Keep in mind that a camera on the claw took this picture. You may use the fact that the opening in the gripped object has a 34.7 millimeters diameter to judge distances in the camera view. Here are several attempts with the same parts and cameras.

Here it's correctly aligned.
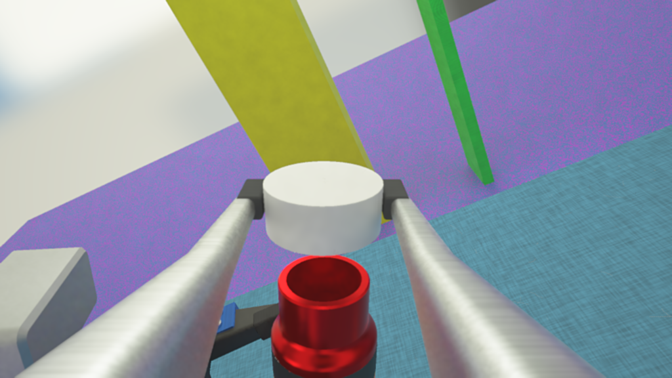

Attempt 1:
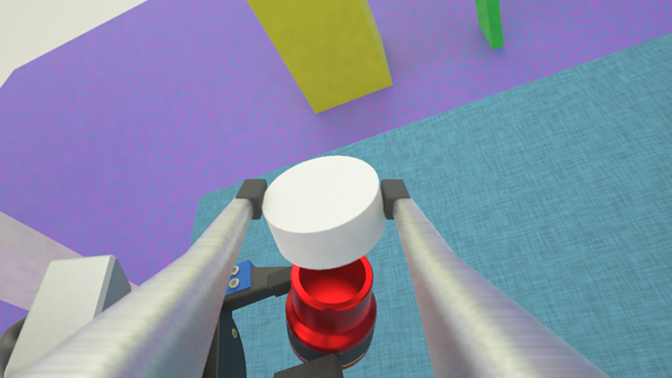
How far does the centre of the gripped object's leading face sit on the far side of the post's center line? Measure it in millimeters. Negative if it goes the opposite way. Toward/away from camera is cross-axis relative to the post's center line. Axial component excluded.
-1.9

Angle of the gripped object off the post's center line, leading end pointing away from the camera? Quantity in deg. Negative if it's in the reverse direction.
-5
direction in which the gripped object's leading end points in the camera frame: [0.21, 0.77, 0.60]
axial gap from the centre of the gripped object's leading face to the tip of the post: 30.7 mm

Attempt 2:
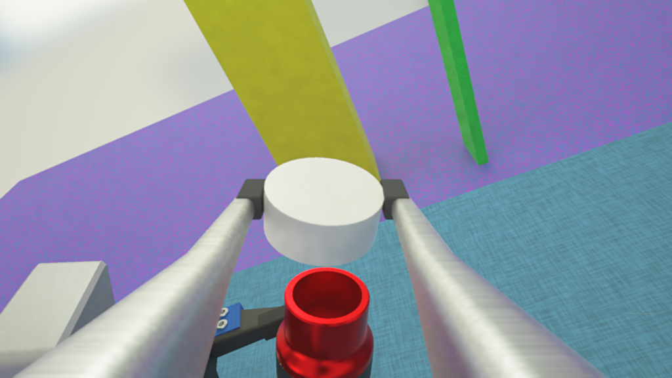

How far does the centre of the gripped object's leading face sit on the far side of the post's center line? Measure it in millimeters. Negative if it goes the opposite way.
-3.0

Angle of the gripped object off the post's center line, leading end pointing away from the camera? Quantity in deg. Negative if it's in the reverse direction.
7
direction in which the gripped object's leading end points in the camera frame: [-0.11, 0.83, 0.55]
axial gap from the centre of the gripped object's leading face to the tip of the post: 32.6 mm

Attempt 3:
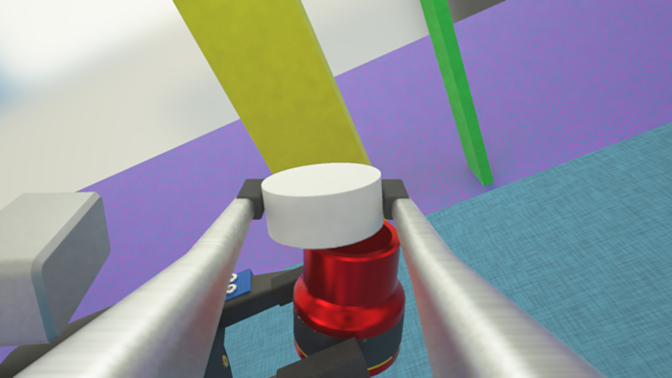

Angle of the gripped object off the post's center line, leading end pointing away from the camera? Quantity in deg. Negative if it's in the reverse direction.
-6
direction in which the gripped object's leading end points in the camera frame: [0.09, 0.95, 0.29]
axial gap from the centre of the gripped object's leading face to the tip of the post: 3.1 mm

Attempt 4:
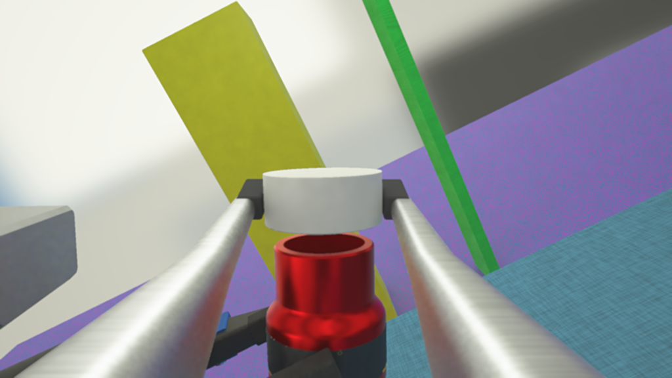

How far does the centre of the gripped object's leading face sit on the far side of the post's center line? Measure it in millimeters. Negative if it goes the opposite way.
0.1

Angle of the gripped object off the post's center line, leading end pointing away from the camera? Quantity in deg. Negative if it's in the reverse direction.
0
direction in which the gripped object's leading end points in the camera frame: [0.02, 0.99, 0.12]
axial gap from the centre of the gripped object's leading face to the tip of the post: 7.3 mm

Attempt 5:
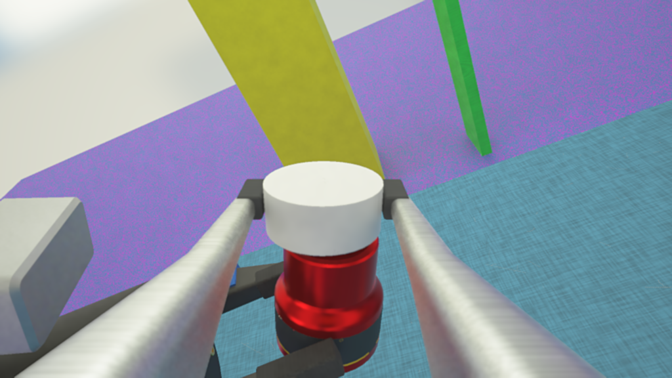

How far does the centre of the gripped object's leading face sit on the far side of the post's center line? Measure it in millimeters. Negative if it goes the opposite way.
-0.4

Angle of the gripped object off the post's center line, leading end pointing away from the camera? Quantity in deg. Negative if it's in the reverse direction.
-4
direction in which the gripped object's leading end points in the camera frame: [-0.01, 0.92, 0.39]
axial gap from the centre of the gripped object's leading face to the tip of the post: 4.5 mm

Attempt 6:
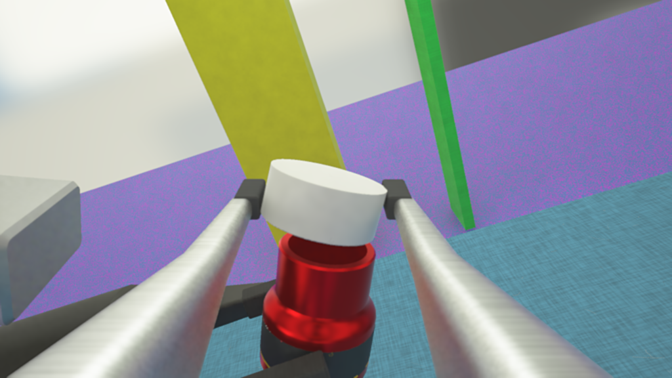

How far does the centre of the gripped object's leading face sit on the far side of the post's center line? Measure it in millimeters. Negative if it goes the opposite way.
-0.4

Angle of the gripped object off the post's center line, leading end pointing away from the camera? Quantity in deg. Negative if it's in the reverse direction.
-6
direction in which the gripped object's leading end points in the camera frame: [-0.24, 0.95, 0.20]
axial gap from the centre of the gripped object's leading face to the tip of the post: 8.2 mm
